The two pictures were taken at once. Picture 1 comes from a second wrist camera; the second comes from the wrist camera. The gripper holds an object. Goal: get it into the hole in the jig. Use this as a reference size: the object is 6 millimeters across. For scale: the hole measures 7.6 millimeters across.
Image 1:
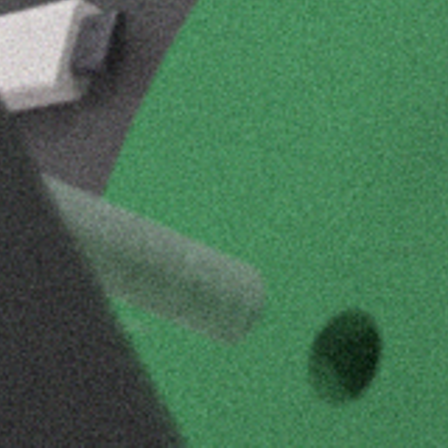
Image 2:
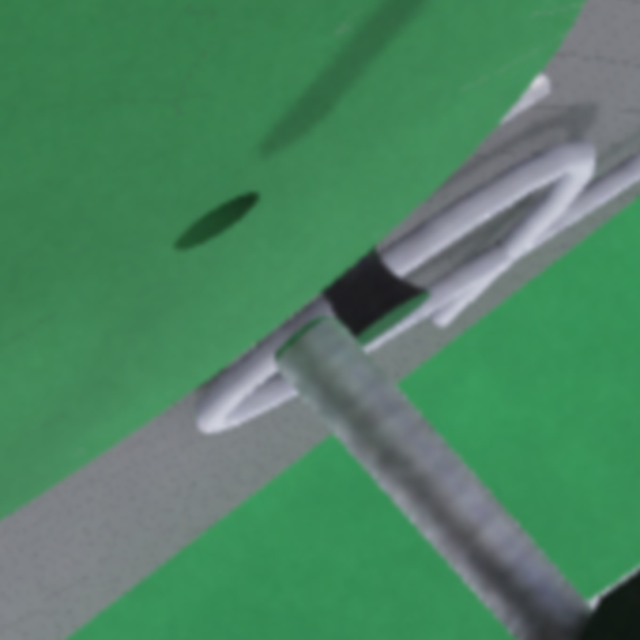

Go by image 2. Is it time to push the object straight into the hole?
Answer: No. Tilt the object's rear end 5 degrees to the left, pivoting on its leading end. Then guide it straight in.
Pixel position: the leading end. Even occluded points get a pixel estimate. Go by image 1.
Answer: [244, 307]
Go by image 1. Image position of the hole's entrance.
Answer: [344, 357]
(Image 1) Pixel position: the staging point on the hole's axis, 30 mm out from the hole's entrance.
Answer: [47, 206]
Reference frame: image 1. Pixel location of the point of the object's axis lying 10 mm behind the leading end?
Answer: [136, 261]
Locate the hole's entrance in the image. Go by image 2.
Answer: [217, 221]
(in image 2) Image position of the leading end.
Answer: [299, 335]
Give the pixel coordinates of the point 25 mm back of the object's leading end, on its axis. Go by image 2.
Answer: [514, 578]
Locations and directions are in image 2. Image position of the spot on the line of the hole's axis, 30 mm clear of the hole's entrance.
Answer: [448, 536]
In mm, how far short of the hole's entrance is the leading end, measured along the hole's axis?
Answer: 11 mm
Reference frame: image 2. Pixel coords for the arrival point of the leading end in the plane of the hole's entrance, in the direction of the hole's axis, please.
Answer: [216, 221]
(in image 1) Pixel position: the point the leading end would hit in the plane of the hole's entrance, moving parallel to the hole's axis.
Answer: [345, 358]
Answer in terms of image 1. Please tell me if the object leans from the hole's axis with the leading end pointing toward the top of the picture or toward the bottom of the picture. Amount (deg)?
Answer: up, 3 degrees
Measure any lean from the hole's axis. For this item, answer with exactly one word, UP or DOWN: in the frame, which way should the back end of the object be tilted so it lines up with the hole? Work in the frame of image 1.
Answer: UP
